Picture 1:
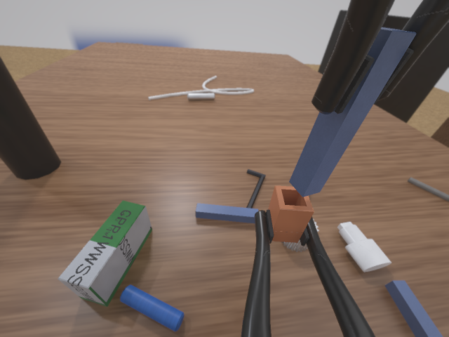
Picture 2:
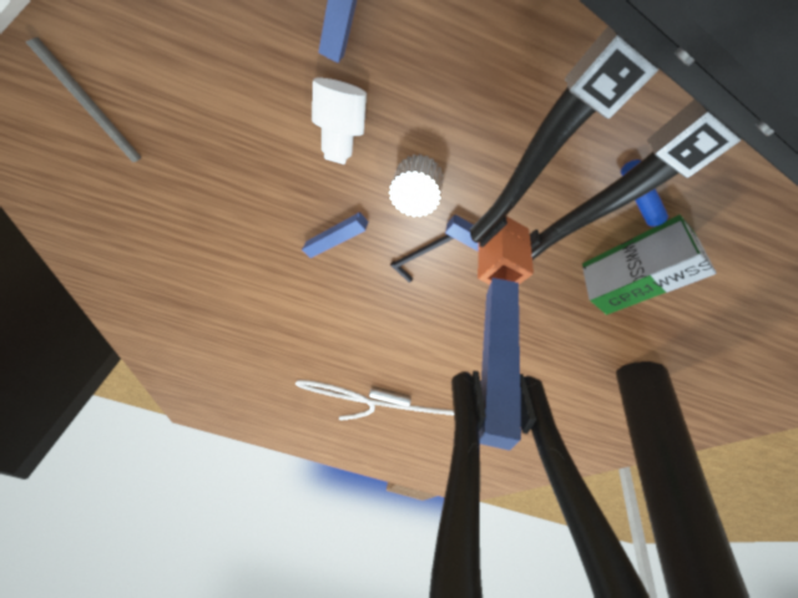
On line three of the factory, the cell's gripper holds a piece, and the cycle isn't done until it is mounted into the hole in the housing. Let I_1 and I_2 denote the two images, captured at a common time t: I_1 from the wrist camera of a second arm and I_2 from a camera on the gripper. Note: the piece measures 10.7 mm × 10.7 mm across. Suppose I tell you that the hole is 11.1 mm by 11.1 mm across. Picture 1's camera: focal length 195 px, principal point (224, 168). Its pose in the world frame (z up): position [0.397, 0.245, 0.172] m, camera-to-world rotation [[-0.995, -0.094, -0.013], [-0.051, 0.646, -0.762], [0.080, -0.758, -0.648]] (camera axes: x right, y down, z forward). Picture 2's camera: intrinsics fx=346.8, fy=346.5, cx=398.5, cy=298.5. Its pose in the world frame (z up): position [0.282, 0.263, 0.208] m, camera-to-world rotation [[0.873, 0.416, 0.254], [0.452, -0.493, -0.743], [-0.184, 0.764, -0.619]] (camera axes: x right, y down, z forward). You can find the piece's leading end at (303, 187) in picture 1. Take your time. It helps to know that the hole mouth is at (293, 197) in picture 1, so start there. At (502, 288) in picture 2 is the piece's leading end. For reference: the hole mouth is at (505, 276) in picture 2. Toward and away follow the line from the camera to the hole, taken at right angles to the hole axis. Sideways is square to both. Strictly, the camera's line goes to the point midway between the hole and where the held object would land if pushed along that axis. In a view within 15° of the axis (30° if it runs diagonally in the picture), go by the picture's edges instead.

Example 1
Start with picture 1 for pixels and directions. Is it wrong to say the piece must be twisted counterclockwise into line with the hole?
Yes
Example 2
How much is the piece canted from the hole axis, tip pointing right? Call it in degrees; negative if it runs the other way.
-3.2
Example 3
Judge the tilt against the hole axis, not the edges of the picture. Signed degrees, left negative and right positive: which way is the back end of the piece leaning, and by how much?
+3.2°
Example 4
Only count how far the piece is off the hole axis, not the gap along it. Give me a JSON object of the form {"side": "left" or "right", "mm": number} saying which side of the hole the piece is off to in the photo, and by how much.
{"side": "right", "mm": 2.7}
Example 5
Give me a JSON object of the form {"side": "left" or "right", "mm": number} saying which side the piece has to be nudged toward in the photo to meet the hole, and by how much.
{"side": "left", "mm": 2.7}
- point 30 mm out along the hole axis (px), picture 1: (312, 150)
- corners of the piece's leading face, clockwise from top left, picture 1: (288, 182), (305, 178), (319, 192), (302, 197)
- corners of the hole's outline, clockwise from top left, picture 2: (486, 278), (503, 264), (523, 274), (506, 288)
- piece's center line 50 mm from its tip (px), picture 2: (499, 398)
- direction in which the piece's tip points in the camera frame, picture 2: [0.20, -0.76, 0.62]
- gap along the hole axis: 8.6 mm
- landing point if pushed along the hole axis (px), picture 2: (501, 273)
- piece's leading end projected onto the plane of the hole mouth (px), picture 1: (299, 198)
